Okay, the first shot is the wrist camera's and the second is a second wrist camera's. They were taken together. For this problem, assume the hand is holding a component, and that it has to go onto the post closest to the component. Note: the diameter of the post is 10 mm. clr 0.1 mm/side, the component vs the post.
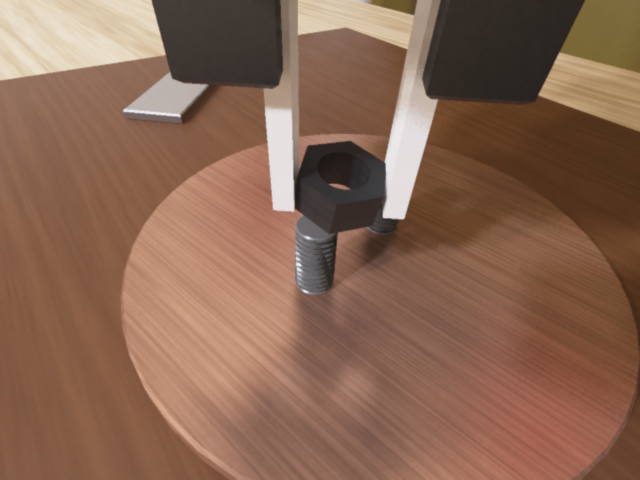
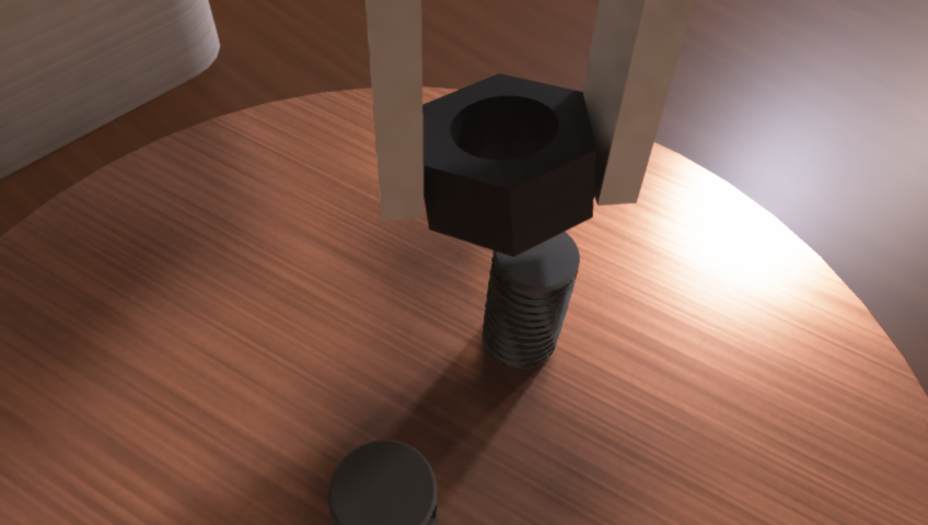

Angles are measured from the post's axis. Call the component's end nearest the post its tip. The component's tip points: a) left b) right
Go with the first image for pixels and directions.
a

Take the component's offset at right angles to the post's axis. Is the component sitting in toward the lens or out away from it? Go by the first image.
in

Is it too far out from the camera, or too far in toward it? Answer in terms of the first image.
Too far in toward the camera, 1.8 mm.

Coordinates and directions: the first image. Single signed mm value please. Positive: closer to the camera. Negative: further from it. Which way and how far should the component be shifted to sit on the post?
-1.8

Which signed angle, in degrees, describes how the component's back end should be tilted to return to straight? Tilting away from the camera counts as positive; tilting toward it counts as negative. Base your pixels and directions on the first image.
+10°

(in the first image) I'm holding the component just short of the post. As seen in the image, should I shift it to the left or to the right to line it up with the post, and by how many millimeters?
To the left, 3.7 mm
